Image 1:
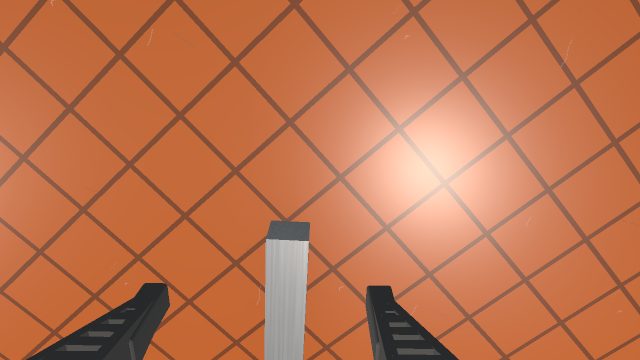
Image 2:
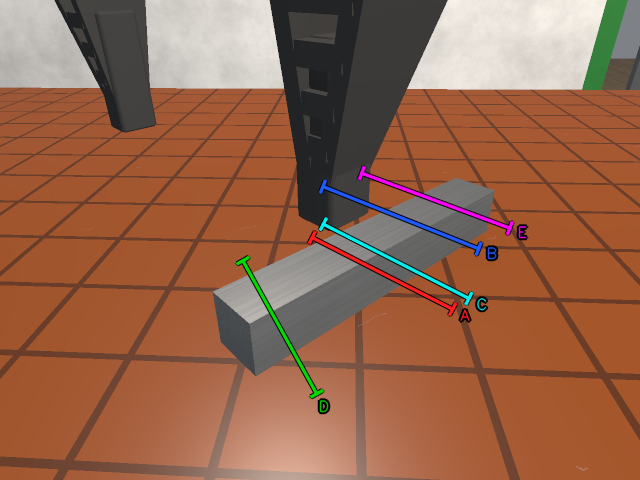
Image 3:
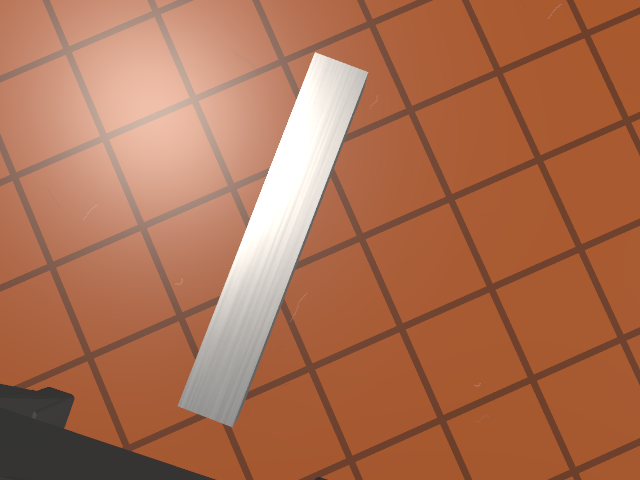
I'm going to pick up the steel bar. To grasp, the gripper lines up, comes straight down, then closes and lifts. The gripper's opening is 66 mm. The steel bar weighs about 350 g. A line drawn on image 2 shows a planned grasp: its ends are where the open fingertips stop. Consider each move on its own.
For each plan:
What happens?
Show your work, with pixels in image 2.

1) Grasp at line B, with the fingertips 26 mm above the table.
Open fingertips: [322, 186] and [478, 248]
Way in: clear.
Between the pads: nothing. They close 7 mm short of it.
Answer: The fingers miss it, and close on air.

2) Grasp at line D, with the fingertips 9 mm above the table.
Open fingertips: [242, 260] and [316, 393]
Way in: clear.
The fingers overlap it by 11 mm from their tips.
Width at the pads: 21 mm
Once gripped, the pads press on it about 10° from head-on.
Weight: about 350 g
Center of mass: [378, 255], 47 mm horizontally from the middle of where it's gripped
That's more twist than the pads can resist.
Answer: It swings in the fingers, since they grip too far from its center of mass.

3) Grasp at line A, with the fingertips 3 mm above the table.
Open fingertips: [312, 237] and [452, 309]
Way in: clear.
The fingers overlap it by 16 mm from their tips.
Width at the pads: 18 mm
Once gripped, the pads press on it head-on.
Weight: about 350 g
Center of mass: [378, 255], 1 mm horizontally from the middle of where it's gripped
The pads can hold that.
Answer: It's held firmly, and lifts cleanly.

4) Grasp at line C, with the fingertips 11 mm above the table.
Open fingertips: [323, 224] and [468, 298]
Way in: clear.
The fingers overlap it by 8 mm from their tips.
Width at the pads: 18 mm
Once gripped, the pads press on it head-on.
Weight: about 350 g
Center of mass: [378, 255], 1 mm horizontally from the middle of where it's gripped
The pads can hold that.
Answer: It's held firmly, and lifts cleanly.
